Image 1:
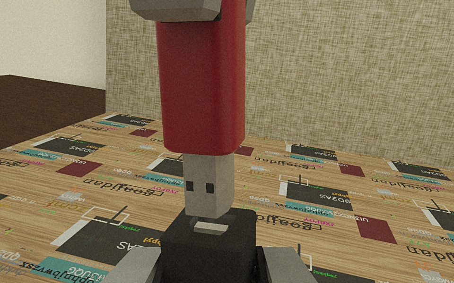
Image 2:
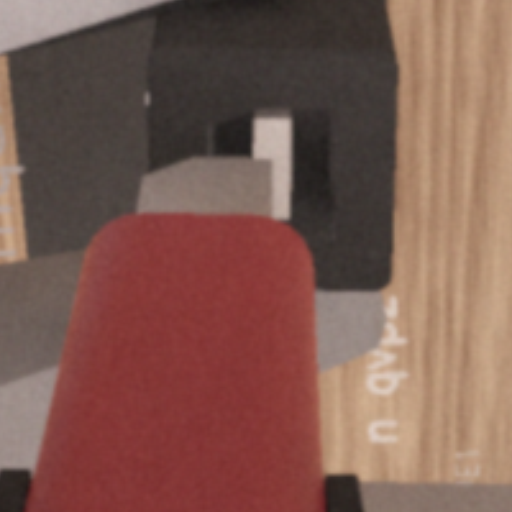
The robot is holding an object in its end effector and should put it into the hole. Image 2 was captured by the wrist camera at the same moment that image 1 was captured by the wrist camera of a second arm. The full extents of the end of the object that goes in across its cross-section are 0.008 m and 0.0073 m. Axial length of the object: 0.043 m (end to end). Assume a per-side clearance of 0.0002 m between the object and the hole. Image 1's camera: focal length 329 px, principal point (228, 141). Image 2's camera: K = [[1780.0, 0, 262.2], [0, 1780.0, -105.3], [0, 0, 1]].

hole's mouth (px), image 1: (211, 222)
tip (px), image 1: (207, 207)
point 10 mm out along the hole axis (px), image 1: (209, 175)
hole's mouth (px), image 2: (272, 174)
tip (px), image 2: (207, 221)
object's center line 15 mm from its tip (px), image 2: (196, 350)
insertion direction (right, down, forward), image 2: [0.01, -0.24, 0.97]
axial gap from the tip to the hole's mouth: 5.2 mm
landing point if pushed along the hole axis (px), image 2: (210, 184)
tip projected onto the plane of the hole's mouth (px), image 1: (208, 233)

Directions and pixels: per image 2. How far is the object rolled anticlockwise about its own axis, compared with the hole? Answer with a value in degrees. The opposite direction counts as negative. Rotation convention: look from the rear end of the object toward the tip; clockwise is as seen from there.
0

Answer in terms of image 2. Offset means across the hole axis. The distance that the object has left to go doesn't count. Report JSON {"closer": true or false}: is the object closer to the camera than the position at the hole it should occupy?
{"closer": false}

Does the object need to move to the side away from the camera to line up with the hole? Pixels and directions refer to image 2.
No

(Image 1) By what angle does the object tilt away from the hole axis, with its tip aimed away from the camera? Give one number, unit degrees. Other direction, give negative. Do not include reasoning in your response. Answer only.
0
